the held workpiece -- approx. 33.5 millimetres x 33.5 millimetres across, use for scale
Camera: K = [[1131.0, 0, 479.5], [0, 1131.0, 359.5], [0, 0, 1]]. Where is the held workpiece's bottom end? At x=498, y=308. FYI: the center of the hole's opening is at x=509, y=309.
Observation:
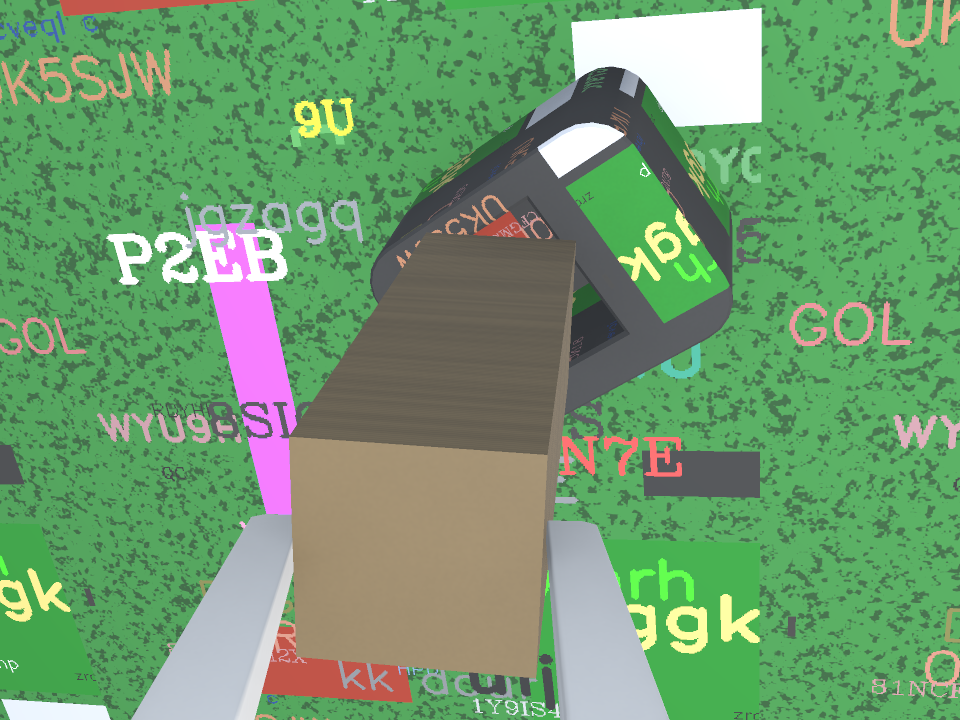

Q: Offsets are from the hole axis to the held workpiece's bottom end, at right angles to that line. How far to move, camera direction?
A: 1.4 mm away from the camera.

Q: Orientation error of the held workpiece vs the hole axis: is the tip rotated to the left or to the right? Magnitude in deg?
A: left, 1 degree

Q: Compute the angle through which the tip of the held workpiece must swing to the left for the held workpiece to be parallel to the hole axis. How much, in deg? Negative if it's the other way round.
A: -1

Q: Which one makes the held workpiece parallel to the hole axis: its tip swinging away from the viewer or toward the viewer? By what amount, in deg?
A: toward, 10 degrees

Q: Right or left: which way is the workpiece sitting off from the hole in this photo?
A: left

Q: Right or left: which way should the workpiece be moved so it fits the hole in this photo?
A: right

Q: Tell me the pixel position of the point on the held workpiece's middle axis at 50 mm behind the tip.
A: x=472, y=387

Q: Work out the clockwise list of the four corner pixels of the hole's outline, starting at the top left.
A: x=396, y=285, x=526, y=201, x=624, y=332, x=493, y=406

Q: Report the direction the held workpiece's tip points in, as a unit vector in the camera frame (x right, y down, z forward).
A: [0.11, -0.34, 0.94]

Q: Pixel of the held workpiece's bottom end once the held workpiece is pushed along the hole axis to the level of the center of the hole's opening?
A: x=501, y=300
